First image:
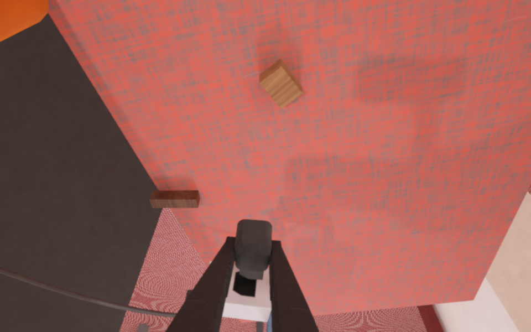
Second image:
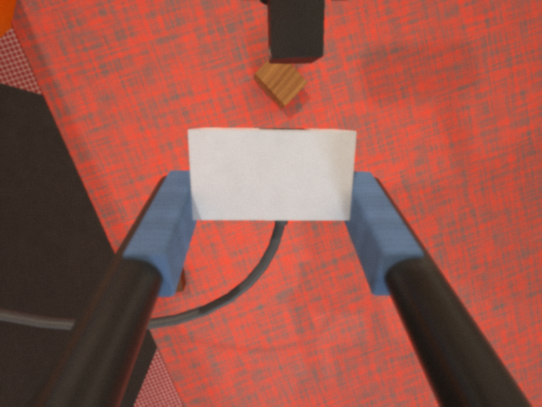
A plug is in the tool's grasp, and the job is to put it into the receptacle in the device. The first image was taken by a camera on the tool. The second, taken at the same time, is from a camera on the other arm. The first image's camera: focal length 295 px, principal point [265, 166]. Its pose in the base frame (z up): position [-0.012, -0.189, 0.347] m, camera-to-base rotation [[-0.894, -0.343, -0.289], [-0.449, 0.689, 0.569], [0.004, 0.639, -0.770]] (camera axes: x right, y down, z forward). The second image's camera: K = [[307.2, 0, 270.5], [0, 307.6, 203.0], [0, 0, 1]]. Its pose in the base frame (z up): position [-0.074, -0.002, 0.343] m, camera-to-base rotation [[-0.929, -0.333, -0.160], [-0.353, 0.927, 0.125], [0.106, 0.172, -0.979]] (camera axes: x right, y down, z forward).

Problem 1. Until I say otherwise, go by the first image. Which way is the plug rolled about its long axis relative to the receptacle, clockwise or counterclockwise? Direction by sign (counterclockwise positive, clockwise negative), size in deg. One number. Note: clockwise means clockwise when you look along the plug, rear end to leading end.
2

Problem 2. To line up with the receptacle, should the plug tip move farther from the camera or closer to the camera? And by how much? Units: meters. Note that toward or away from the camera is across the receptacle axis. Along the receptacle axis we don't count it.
0.0023 m closer

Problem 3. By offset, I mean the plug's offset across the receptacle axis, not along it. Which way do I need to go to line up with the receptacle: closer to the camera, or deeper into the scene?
Closer to the camera.

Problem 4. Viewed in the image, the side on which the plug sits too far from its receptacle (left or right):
Right

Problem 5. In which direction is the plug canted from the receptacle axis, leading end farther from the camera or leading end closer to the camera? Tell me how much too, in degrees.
4 degrees farther

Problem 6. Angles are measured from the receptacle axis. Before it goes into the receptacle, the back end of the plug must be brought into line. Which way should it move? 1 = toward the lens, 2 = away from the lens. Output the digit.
2

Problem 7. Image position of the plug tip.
[252, 265]

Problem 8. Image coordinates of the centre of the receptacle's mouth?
[245, 282]

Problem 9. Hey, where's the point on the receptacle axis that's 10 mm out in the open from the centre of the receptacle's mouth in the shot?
[246, 275]

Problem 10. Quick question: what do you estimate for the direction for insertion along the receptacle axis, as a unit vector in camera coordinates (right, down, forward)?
[-0.10, 0.71, 0.70]

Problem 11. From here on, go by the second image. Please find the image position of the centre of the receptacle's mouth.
[283, 129]

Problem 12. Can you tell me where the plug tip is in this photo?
[293, 60]

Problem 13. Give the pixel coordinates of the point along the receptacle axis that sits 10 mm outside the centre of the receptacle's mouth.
[283, 96]

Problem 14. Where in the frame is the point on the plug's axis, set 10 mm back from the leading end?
[293, 24]

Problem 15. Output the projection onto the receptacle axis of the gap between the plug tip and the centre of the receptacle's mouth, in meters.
0.0205

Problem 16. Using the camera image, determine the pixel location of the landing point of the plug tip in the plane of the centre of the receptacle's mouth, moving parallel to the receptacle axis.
[291, 129]

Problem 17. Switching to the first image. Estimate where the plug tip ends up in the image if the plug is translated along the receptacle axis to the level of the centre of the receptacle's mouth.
[249, 279]

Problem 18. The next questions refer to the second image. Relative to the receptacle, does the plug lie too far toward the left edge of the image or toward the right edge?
It lies too far toward the right edge.

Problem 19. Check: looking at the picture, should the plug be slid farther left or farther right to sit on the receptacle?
Farther left
